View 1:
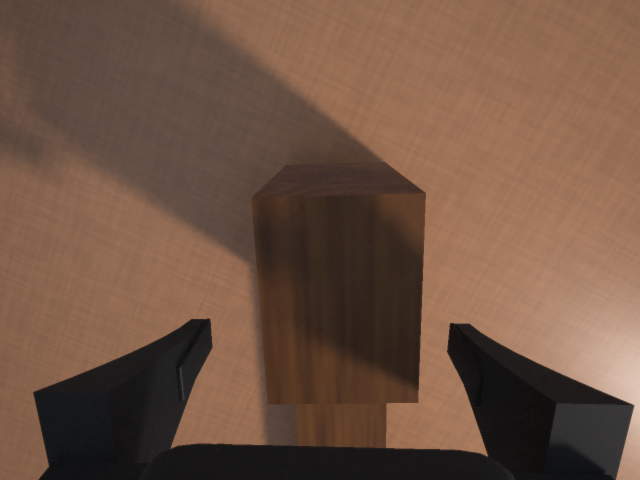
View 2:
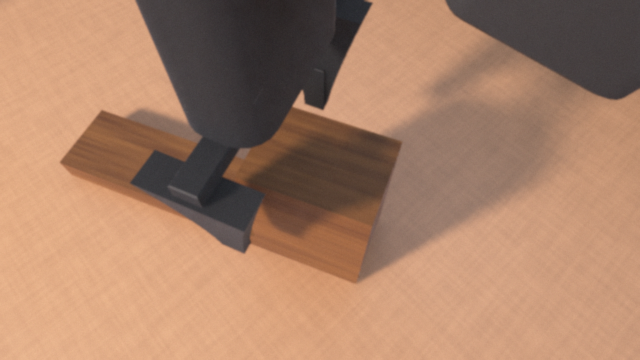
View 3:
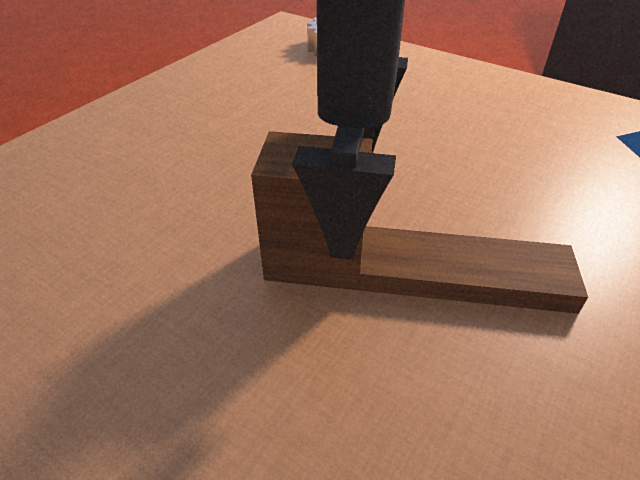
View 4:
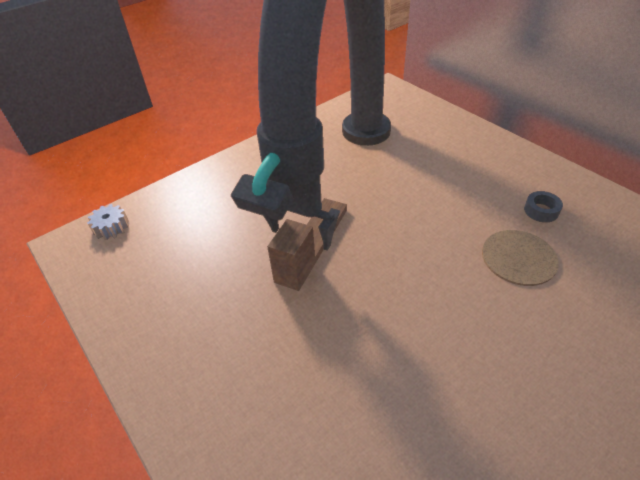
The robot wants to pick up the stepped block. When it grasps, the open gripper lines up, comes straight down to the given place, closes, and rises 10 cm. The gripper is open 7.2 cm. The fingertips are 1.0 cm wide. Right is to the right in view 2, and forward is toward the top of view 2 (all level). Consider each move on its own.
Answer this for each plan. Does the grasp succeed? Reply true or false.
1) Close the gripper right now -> true
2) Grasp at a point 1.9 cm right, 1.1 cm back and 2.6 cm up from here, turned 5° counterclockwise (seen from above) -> false
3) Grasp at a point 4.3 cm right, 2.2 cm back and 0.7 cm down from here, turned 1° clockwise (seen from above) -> true
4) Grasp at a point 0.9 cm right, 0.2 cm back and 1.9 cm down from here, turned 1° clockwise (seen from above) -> true
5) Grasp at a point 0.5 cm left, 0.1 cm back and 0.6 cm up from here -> true
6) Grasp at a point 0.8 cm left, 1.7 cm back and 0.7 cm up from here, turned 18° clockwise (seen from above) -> false
